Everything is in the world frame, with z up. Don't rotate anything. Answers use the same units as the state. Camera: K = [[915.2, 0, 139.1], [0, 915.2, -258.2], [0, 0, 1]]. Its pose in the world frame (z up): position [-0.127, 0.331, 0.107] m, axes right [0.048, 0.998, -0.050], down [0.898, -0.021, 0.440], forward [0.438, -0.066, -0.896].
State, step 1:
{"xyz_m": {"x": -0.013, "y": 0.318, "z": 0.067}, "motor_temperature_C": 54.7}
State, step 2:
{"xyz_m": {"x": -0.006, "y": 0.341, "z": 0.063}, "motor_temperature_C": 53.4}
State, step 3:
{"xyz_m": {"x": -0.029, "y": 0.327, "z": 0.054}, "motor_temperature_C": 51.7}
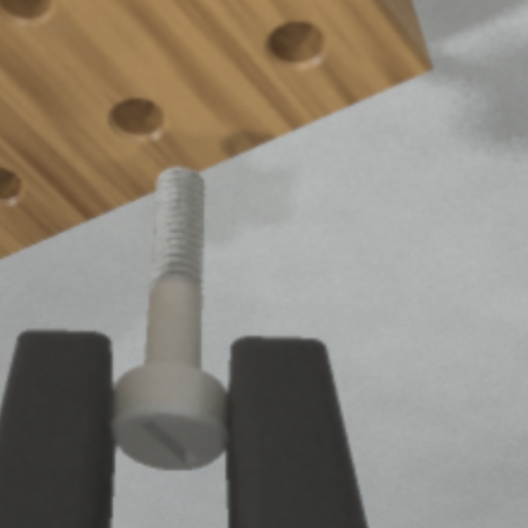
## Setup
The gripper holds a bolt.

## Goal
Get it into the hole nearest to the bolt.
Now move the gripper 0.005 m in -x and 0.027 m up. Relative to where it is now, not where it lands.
{"x": -0.005, "y": 0.000, "z": 0.027}
